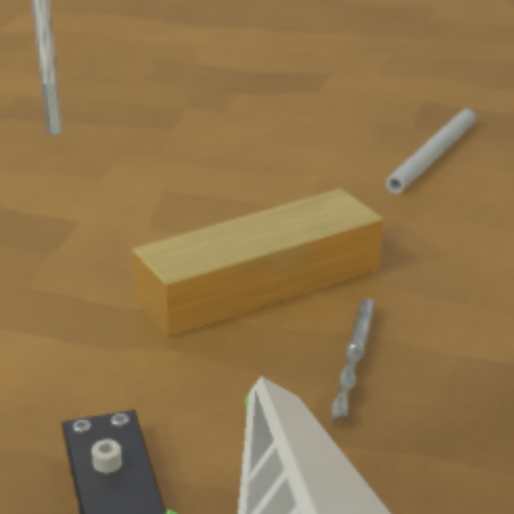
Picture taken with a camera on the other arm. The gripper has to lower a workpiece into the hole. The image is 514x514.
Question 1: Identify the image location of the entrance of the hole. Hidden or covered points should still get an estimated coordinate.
[106, 448]
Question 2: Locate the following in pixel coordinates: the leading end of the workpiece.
[55, 133]
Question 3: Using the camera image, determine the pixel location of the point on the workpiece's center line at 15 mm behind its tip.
[46, 54]
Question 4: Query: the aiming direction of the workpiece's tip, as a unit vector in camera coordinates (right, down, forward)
[0.07, 0.88, 0.46]
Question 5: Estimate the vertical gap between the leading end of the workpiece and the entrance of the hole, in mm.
88.1
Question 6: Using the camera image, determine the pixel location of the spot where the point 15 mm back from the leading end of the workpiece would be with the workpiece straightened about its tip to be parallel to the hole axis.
[46, 58]
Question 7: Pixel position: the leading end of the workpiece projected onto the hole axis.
[72, 119]
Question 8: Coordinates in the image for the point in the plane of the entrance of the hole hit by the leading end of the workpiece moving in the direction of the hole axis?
[93, 465]
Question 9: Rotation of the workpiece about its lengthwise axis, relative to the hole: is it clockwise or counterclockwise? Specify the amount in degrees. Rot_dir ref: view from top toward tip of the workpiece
Can't tell exactly from this view: somewhere between 11.0 degrees clockwise and 44.0 degrees counterclockwise. I'd look again from closer, or from another side.
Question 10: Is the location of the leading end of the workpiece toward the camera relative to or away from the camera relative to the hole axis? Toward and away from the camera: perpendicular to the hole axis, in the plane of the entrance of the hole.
Toward
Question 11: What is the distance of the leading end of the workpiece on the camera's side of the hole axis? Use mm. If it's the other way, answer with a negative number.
5.9
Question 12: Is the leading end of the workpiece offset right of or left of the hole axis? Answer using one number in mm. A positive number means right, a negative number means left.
-3.7
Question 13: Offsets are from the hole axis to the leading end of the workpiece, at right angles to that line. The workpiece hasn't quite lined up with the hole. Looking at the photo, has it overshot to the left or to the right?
It has overshot to the left.
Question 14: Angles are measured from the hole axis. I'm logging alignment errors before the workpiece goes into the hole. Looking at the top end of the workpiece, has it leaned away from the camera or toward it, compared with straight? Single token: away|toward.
away
